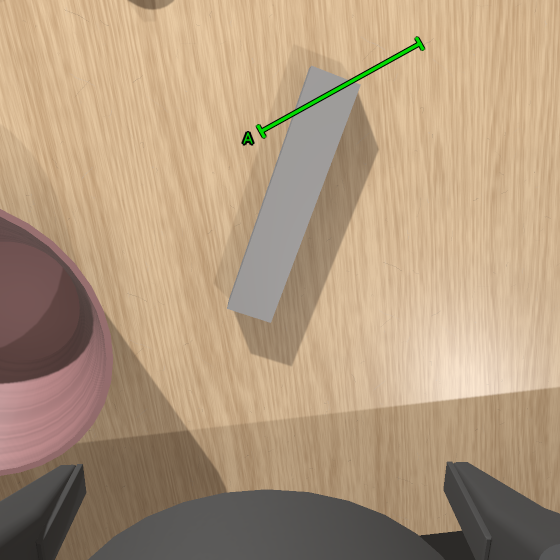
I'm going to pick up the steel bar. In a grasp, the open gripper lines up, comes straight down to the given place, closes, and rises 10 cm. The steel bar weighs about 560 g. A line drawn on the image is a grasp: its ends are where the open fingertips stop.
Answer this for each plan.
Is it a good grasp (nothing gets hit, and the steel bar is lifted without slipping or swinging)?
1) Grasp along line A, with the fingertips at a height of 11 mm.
No
